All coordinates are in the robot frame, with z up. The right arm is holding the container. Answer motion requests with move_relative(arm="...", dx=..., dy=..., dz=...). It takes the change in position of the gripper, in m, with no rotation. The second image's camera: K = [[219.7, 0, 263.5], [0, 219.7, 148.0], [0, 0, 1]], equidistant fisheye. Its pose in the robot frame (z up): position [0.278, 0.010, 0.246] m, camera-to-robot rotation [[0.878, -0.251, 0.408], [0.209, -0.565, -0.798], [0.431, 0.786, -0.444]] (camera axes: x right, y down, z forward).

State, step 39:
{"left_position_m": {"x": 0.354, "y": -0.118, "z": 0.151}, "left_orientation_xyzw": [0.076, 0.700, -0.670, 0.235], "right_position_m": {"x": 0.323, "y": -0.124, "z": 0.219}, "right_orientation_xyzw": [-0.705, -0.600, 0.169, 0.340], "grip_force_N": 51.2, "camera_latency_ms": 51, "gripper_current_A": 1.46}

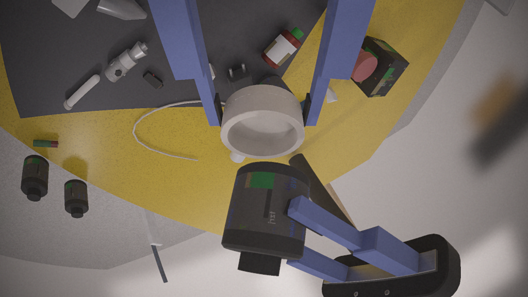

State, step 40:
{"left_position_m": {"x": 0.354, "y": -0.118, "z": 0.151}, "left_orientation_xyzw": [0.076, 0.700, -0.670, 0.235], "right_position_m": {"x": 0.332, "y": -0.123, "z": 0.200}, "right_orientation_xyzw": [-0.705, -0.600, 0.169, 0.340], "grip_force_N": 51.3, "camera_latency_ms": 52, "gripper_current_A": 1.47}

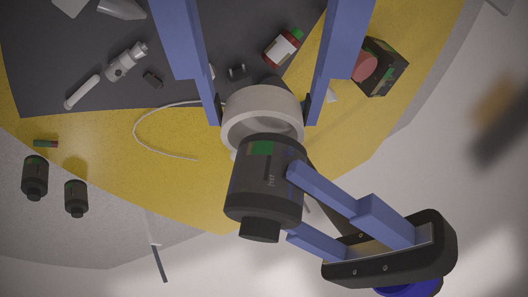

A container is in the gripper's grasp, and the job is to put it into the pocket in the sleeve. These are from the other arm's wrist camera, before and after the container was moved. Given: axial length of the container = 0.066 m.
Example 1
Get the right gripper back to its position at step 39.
move_relative(arm="right", dx=-0.009, dy=-0.001, dz=0.019)
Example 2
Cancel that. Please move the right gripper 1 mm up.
move_relative(arm="right", dx=0.000, dy=0.000, dz=0.001)
